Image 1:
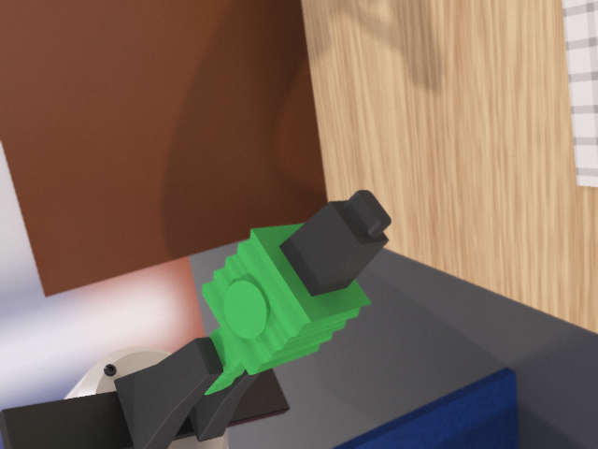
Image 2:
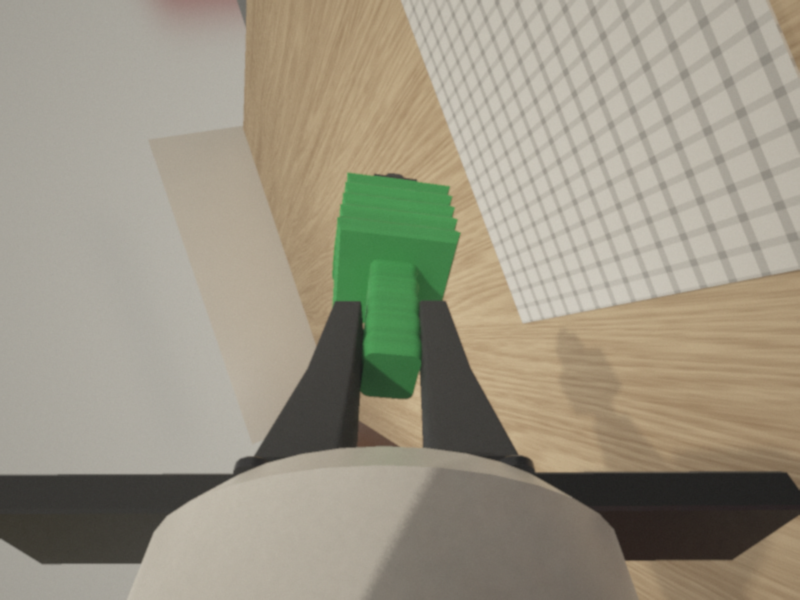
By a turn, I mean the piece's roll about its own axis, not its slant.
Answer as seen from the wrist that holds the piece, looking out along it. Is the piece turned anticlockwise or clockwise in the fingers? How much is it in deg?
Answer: 8° clockwise
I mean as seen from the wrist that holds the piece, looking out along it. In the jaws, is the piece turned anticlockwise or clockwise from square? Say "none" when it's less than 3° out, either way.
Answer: clockwise
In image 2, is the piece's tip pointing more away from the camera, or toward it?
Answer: away
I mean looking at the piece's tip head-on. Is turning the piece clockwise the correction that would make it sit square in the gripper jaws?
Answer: yes
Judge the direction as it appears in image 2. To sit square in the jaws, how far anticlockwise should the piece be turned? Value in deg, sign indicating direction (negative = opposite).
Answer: 8
